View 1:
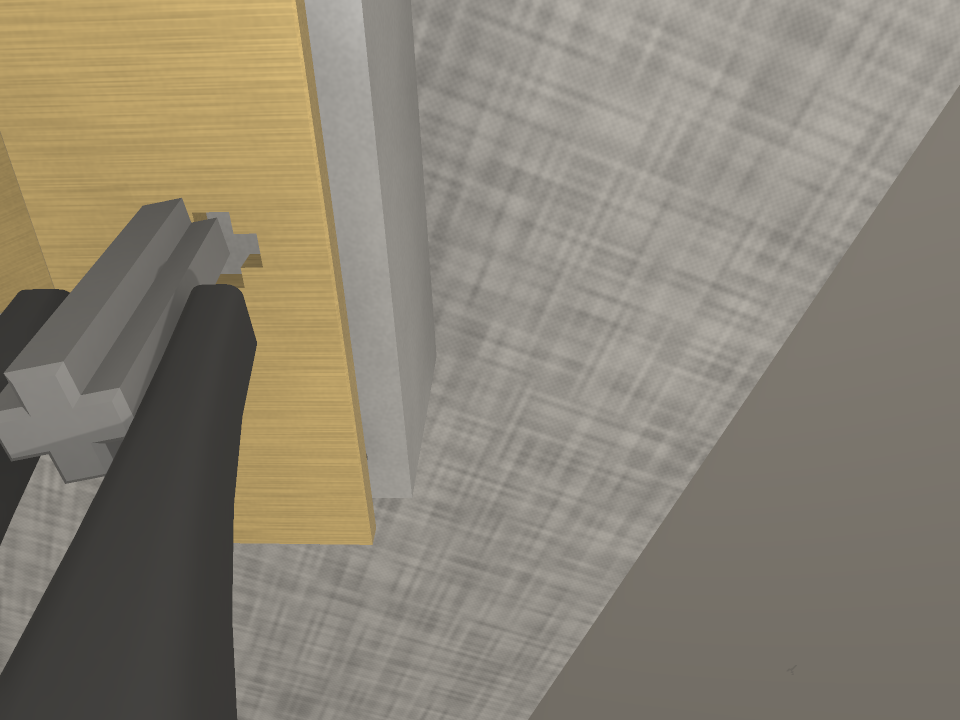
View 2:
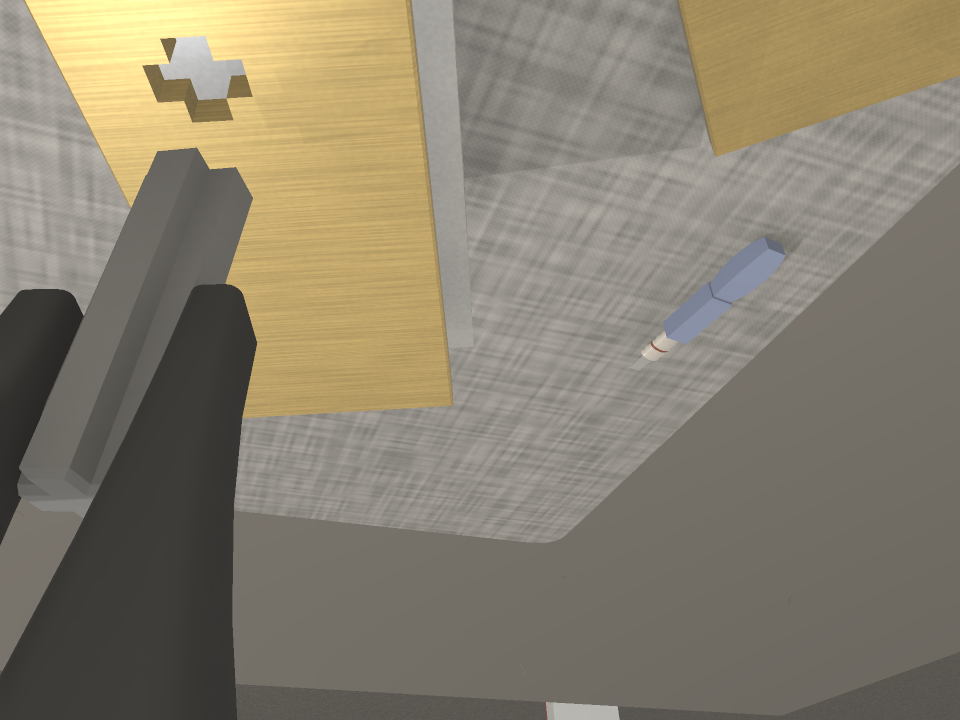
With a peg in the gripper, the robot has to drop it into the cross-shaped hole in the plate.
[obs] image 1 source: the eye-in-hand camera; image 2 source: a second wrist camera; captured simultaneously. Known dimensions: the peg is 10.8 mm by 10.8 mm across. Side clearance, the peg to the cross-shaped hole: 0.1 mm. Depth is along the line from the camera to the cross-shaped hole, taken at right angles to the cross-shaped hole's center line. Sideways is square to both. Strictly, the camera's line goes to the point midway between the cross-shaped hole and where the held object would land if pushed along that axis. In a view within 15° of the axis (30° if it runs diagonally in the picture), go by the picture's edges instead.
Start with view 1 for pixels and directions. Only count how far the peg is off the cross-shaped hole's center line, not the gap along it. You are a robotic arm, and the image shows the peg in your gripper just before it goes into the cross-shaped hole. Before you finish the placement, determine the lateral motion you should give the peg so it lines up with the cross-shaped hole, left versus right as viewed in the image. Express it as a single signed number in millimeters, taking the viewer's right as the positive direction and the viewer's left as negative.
+4.2 mm

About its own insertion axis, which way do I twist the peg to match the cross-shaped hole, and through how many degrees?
Clockwise, through 8 degrees.

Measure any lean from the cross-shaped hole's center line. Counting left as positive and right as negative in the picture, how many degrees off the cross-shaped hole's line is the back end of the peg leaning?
-4°

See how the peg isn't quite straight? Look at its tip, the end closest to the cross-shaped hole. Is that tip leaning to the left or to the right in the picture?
Left

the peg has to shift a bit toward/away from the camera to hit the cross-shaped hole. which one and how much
away, 4.1 mm

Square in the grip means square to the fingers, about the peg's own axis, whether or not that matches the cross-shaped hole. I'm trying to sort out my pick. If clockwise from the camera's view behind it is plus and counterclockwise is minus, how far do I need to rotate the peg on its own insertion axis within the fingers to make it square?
8°

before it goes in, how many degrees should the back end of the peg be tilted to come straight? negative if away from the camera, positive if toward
-7°
